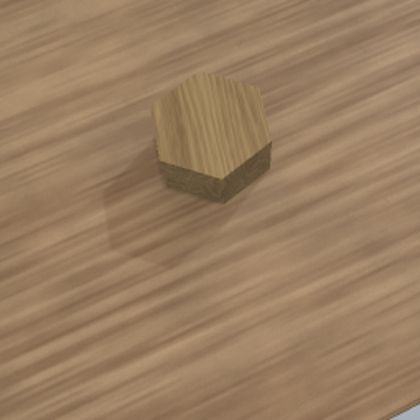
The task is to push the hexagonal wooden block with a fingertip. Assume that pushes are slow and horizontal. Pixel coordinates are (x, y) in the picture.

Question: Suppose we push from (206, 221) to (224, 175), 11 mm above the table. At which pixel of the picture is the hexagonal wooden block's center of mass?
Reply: (211, 138)

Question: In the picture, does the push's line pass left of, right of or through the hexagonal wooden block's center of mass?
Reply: Right of it

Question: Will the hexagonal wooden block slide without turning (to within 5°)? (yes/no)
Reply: no
